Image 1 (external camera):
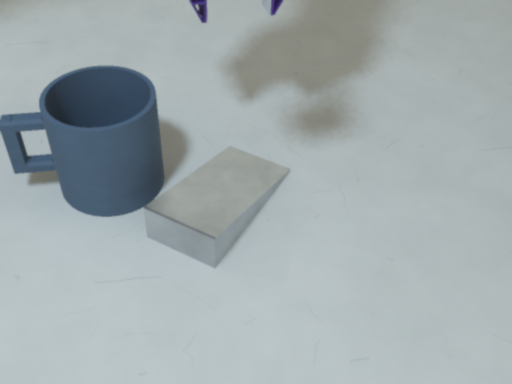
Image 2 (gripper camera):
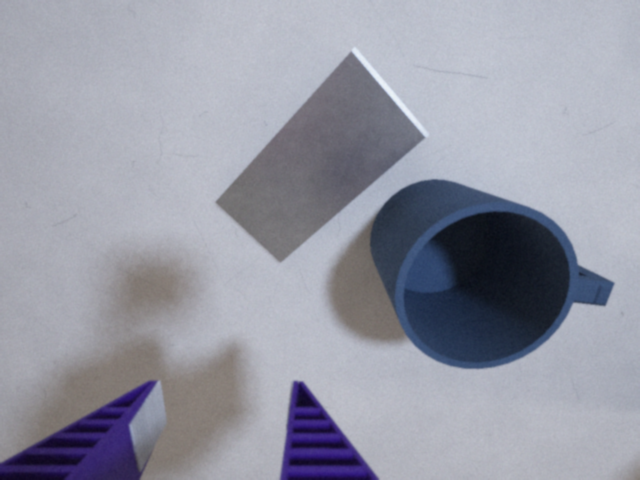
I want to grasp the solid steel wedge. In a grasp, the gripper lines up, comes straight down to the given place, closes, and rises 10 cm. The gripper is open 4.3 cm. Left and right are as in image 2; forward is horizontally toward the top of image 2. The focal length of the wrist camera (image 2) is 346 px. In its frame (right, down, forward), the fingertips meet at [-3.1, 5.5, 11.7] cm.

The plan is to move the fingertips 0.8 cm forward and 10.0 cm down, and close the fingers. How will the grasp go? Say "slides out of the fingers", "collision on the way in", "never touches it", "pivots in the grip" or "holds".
never touches it

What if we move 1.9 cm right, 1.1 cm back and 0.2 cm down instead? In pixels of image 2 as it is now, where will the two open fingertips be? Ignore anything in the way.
[223, 425] and [346, 425]

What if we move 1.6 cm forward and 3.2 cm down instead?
[192, 313] and [296, 314]

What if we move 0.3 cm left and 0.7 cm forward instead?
[153, 383] and [283, 383]

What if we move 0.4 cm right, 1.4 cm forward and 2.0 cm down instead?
[191, 331] and [304, 332]
